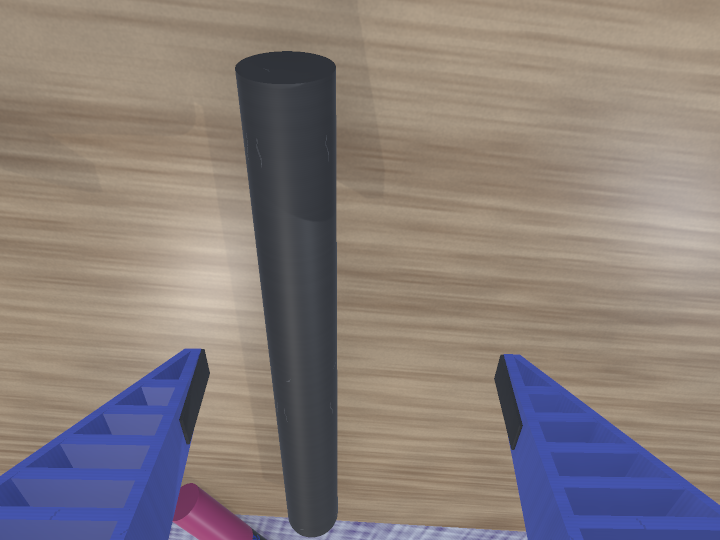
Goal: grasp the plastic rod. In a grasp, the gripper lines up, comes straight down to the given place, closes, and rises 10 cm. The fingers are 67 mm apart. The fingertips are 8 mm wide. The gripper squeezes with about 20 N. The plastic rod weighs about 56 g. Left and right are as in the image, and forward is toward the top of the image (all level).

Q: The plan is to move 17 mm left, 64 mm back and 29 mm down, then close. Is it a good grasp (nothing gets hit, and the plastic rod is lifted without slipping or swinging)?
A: Yes.
